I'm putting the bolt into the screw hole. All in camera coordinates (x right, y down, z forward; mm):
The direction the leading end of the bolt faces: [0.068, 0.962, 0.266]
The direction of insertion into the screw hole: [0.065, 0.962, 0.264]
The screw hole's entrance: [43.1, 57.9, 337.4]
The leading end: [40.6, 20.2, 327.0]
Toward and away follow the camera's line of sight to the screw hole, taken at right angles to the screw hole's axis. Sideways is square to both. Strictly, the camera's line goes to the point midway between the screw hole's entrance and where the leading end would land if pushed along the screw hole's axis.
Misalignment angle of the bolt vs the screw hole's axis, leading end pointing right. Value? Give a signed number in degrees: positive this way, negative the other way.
0
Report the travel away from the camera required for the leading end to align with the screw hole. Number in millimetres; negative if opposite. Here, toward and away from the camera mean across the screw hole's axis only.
0
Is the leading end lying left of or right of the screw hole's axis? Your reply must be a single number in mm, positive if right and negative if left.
0
